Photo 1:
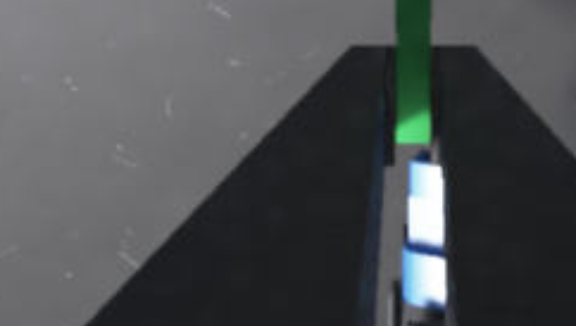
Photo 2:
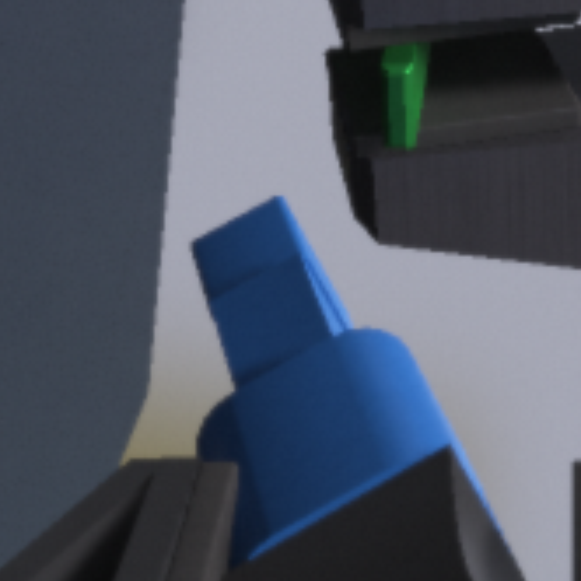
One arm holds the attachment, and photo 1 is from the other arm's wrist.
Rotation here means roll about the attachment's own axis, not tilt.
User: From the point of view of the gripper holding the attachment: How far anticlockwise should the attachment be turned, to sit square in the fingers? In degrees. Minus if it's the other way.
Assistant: -22
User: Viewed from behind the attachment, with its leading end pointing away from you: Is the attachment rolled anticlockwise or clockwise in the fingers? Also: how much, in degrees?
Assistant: 22° anticlockwise
